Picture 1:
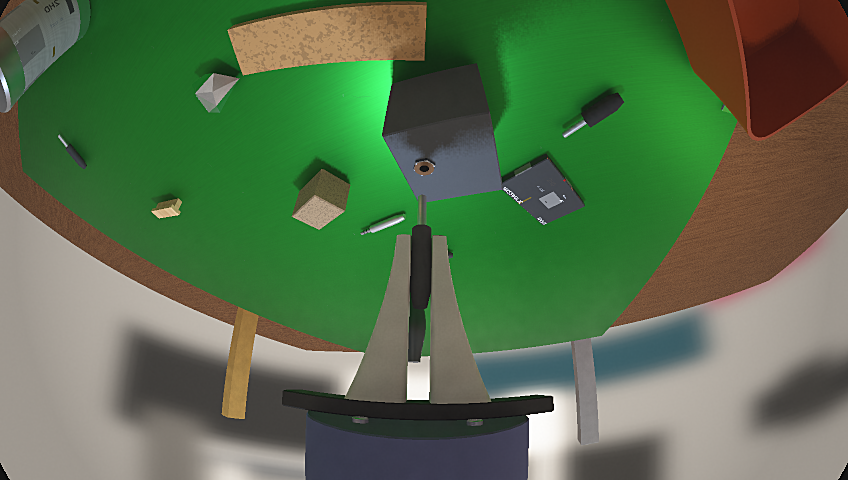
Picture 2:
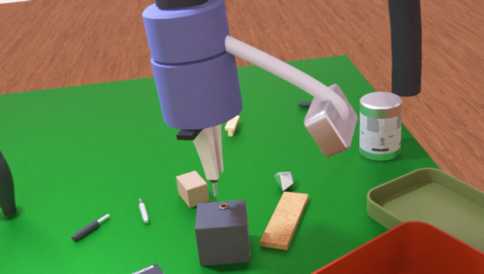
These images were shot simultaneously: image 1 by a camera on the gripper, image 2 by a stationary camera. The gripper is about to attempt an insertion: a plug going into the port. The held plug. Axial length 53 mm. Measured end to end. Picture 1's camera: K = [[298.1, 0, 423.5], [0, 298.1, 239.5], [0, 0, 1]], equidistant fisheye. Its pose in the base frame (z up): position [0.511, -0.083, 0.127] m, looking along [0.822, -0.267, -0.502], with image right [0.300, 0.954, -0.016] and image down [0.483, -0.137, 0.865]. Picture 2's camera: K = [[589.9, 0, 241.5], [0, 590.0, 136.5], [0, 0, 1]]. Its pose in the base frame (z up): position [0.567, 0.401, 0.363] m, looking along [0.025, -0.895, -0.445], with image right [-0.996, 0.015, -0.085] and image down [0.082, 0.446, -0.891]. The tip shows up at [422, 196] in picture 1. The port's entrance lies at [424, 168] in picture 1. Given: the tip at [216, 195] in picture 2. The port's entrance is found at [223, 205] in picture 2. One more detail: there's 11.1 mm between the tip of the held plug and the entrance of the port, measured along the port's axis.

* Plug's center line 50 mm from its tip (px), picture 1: [420, 300]
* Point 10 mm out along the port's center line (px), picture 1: [423, 184]
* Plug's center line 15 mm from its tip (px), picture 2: [214, 183]
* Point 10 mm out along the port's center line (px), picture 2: [222, 197]
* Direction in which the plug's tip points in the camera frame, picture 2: [0.10, 0.89, 0.44]
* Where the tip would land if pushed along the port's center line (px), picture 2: [217, 204]
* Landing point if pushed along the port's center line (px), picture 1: [422, 178]
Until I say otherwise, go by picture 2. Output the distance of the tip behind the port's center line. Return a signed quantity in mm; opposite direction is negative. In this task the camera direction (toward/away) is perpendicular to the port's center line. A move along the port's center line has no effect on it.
3.3
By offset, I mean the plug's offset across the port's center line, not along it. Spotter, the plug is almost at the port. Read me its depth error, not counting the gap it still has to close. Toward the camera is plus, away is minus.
-3.3 mm
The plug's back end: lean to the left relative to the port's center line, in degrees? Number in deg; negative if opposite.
1
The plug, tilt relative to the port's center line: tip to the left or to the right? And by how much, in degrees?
Right, 1 degree
